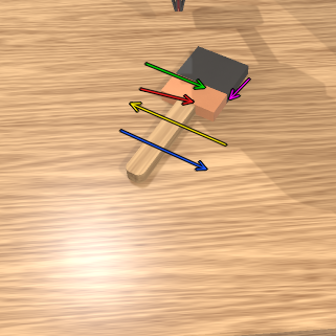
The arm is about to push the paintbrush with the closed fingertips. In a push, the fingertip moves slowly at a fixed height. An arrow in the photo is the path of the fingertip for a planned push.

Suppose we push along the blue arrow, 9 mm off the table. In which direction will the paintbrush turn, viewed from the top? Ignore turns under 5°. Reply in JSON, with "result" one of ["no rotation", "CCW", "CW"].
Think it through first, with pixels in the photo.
The push goes from [121, 130] to [205, 168].
In the photo, it goes mostly right.
The center of mass is at [190, 101].
The push's line passes below the center of mass.
Pushing right, below the center of mass, turns it counterclockwise.
Answer: {"result": "CCW"}
